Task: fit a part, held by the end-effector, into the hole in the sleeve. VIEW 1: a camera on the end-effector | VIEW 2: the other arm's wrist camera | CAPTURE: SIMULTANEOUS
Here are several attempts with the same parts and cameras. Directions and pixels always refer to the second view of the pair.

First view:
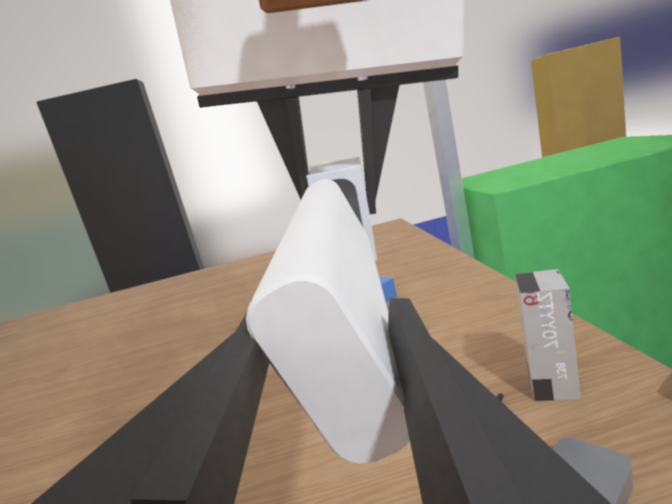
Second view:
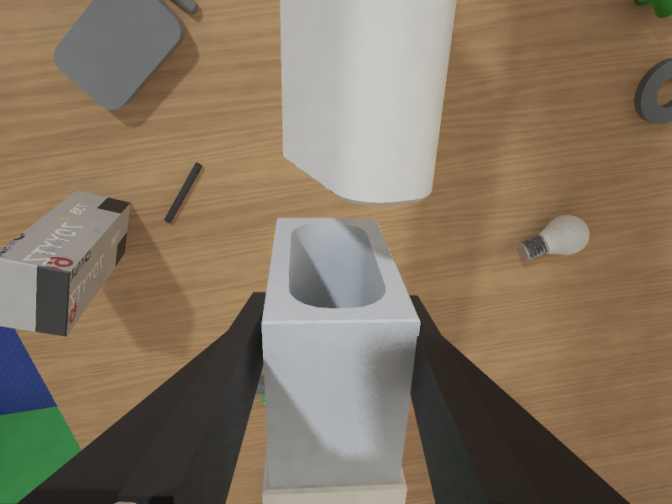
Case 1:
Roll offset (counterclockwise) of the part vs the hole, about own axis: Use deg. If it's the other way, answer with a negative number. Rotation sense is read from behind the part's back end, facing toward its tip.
20
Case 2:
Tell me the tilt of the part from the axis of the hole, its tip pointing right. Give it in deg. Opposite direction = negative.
0
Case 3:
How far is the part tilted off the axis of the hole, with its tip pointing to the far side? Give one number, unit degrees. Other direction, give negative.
0
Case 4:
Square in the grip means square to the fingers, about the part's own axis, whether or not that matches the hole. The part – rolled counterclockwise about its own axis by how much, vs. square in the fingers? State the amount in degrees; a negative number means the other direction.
32
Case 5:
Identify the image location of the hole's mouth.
(332, 257)
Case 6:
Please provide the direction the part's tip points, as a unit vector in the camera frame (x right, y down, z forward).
[-0.03, 0.91, 0.42]

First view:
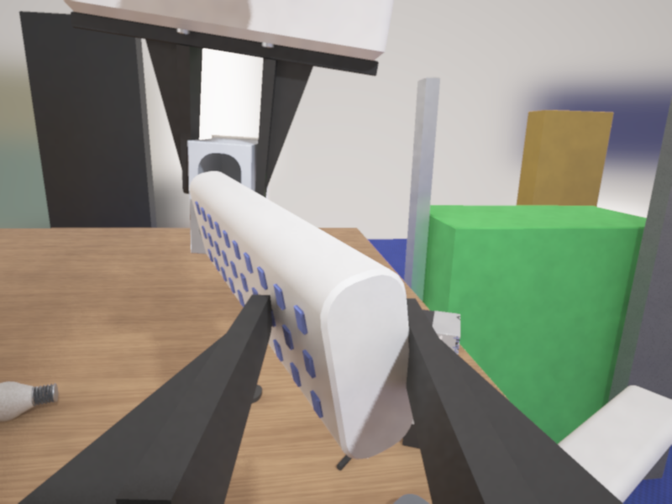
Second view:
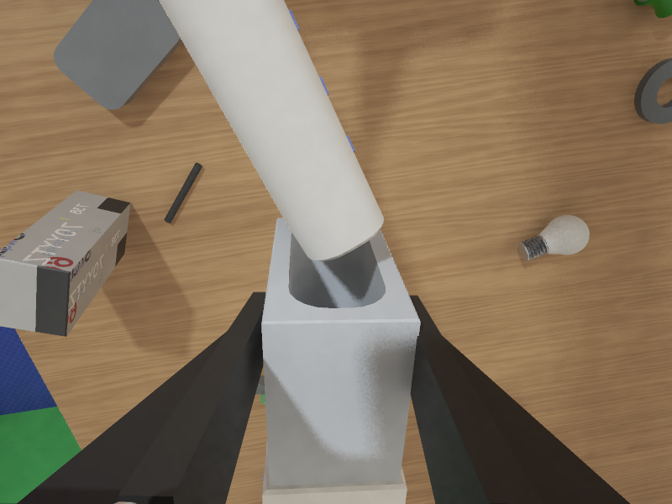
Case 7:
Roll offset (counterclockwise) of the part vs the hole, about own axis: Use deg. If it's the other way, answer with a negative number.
13
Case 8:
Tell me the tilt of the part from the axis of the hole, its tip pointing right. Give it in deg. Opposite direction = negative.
27
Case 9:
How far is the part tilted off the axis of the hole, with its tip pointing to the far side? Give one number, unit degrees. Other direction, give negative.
2
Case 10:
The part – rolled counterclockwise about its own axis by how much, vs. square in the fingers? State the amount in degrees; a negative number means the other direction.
10
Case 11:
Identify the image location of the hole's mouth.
(332, 257)
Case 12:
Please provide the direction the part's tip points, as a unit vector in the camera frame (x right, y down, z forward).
[0.43, 0.81, 0.41]

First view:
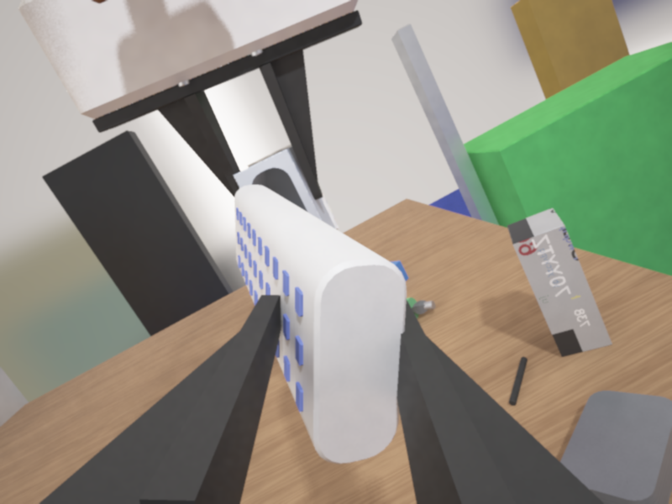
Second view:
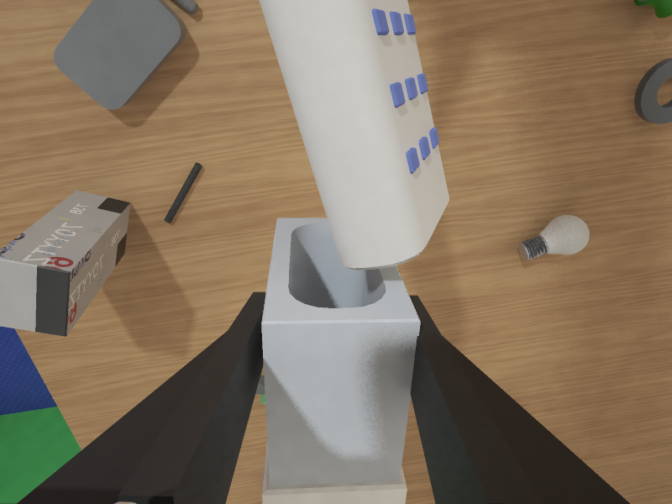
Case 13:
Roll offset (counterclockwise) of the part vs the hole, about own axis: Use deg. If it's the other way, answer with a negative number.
-27
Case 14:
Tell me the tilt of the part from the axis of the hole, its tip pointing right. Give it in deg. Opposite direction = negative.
19
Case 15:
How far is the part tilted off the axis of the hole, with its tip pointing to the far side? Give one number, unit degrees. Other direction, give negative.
-4
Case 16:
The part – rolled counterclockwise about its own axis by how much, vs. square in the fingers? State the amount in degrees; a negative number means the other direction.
0
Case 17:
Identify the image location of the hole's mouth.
(332, 257)
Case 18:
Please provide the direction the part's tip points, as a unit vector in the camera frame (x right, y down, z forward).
[0.28, 0.90, 0.32]

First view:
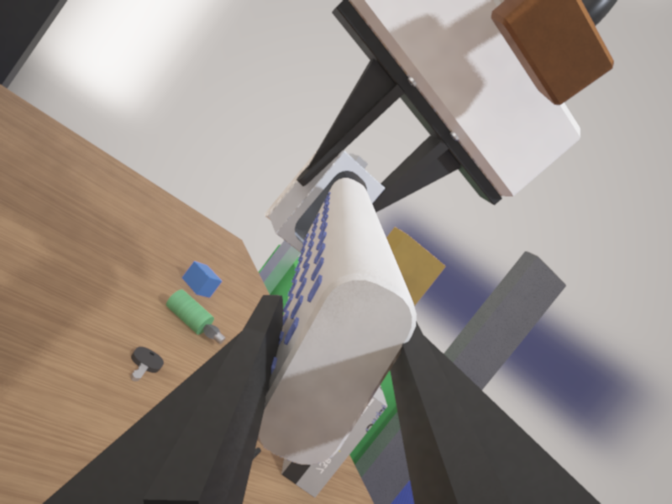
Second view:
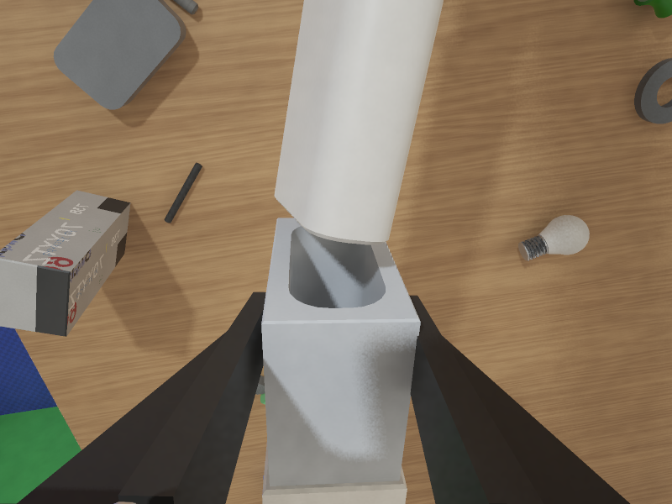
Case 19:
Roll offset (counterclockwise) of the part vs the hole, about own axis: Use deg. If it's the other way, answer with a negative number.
14
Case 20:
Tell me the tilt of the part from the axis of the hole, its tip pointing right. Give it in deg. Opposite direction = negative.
-9
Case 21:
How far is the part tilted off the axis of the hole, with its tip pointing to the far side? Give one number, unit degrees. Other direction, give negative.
-9
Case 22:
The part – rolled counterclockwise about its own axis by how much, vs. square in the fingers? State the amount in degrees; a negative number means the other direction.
-26
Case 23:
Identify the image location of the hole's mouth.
(332, 257)
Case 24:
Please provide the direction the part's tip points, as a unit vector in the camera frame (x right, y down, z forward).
[-0.19, 0.95, 0.26]

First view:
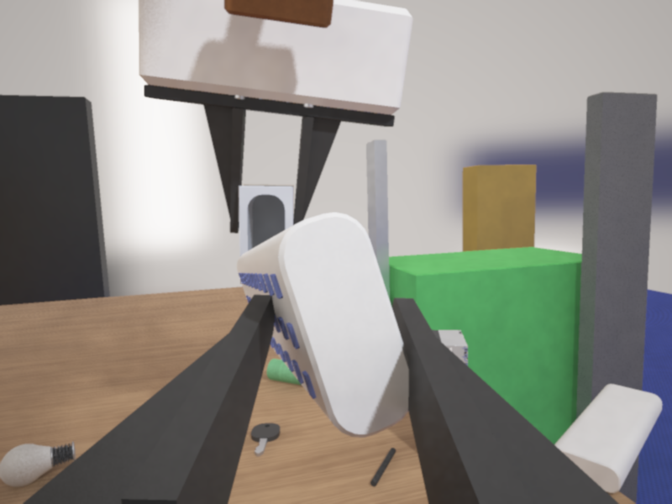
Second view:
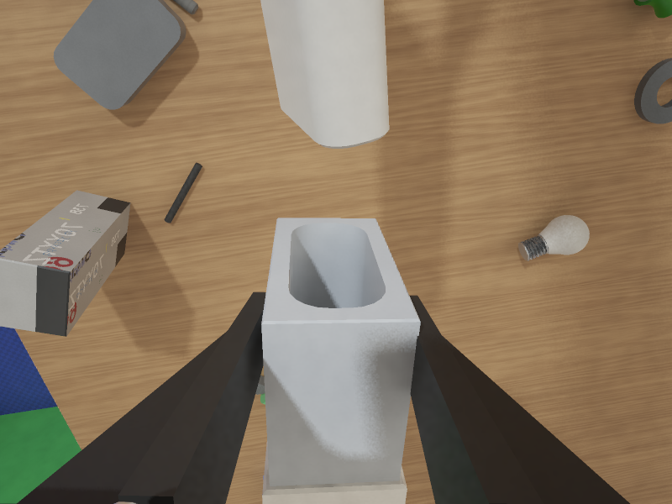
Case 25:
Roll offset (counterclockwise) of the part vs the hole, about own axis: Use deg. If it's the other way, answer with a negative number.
17
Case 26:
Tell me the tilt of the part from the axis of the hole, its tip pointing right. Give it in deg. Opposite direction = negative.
8
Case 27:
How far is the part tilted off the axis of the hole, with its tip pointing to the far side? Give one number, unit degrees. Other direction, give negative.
11
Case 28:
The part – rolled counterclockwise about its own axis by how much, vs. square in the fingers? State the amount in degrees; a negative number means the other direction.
20
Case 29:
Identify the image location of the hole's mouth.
(332, 257)
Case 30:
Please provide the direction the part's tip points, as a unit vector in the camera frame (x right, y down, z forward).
[0.11, 0.80, 0.59]
